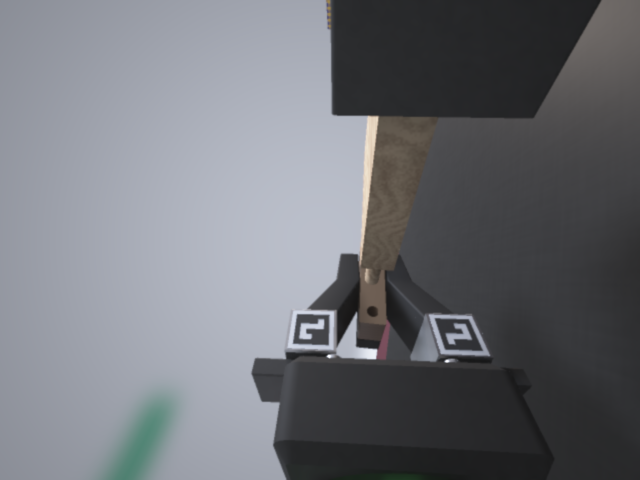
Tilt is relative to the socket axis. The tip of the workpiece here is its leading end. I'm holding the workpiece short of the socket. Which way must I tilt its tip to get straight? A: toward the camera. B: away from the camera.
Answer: A
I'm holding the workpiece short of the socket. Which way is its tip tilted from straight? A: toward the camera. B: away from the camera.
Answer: B
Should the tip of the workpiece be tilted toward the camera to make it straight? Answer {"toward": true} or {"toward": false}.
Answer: {"toward": true}
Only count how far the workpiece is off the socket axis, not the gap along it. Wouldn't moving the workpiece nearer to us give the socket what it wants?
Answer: No
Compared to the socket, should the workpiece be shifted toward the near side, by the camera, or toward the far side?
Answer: Toward the far side, 2.9 mm.
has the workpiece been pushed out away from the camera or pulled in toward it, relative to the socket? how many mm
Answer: pulled in toward the camera, 2.9 mm
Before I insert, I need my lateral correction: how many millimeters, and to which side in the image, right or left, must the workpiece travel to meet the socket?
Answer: 2.6 mm, right
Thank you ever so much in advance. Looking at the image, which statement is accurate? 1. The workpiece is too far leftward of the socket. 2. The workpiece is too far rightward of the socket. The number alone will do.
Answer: 1
